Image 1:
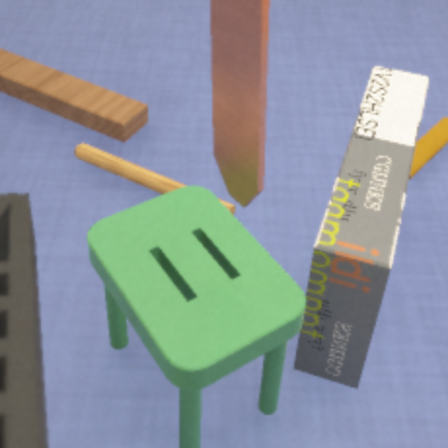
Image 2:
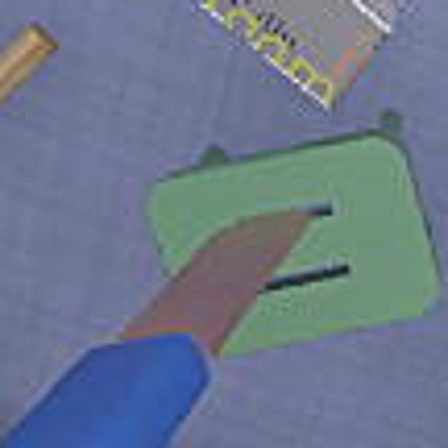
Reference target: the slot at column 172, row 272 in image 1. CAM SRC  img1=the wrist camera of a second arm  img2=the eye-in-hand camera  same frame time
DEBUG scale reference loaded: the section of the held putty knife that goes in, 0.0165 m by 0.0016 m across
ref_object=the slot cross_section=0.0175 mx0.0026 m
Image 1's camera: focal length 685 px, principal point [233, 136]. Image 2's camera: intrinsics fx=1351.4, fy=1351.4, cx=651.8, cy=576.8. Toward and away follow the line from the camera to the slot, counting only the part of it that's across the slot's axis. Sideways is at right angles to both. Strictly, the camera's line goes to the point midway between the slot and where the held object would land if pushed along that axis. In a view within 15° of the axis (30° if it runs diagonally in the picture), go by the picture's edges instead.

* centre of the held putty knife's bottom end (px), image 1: [237, 200]
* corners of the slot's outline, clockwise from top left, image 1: [148, 250], [158, 245], [197, 296], [187, 301]
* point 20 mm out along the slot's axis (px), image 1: [171, 207]
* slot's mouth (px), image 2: [303, 277]
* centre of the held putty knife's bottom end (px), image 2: [273, 213]
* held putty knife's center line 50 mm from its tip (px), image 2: [194, 310]
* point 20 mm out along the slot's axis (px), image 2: [291, 311]
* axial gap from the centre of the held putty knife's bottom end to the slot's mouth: 15 mm
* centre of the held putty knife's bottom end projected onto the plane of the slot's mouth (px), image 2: [284, 191]
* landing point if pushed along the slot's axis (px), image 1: [234, 249]

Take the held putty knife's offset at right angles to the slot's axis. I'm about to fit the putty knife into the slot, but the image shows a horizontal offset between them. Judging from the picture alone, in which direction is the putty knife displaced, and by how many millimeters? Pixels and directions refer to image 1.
Right, 14 mm.

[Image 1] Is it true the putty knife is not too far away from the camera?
No

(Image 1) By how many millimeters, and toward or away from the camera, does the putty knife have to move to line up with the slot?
8 mm toward the camera.

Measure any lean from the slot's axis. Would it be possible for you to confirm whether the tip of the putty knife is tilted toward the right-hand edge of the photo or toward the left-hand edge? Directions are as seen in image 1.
It is tilted toward the right-hand edge.

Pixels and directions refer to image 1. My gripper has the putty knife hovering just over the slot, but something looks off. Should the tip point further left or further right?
Further left.

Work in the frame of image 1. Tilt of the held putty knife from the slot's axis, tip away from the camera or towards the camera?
towards

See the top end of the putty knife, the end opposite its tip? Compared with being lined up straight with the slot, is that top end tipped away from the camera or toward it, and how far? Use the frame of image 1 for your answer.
Away from the camera, 4 degrees.

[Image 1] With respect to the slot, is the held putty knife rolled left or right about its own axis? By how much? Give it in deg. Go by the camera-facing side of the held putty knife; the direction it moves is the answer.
right, 1°
